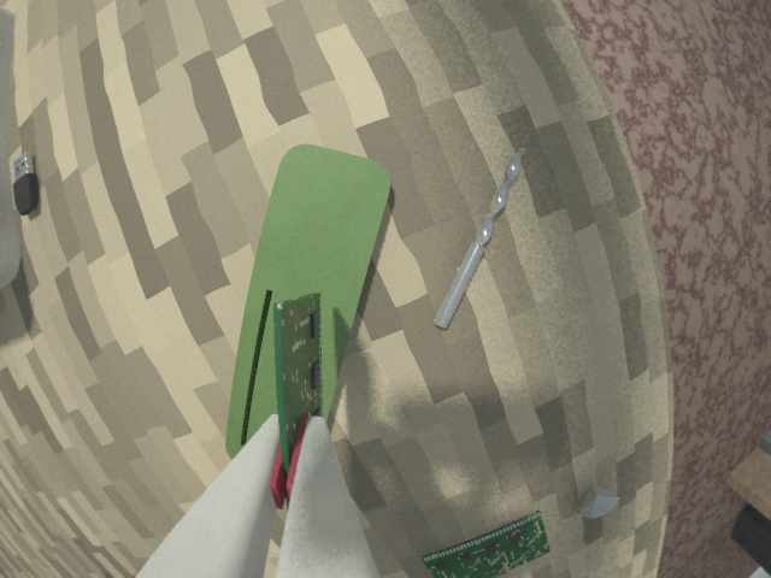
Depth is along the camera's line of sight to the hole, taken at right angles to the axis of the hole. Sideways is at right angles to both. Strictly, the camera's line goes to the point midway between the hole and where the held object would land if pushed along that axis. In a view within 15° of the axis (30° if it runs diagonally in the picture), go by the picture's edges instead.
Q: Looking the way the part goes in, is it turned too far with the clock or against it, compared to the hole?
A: Against it
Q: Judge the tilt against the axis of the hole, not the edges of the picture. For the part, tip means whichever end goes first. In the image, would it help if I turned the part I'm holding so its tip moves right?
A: No
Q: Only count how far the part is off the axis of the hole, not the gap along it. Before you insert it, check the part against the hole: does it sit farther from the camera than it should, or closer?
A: Closer
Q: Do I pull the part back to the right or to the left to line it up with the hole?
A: left
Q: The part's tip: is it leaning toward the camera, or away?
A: away
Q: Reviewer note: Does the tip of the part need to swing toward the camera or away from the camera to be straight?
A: The tip needs to swing 6° toward the camera.
